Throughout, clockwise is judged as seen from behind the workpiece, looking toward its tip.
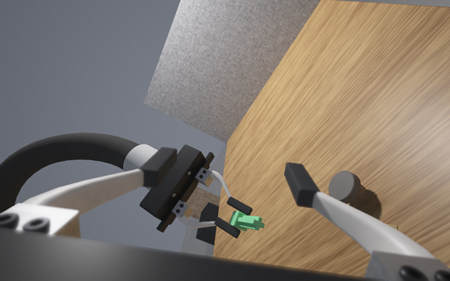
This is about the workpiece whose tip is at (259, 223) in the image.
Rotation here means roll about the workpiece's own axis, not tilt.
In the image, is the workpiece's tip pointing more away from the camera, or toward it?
Toward
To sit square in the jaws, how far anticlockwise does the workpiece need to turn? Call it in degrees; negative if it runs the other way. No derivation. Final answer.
9
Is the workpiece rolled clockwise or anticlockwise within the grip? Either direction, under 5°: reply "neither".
Clockwise
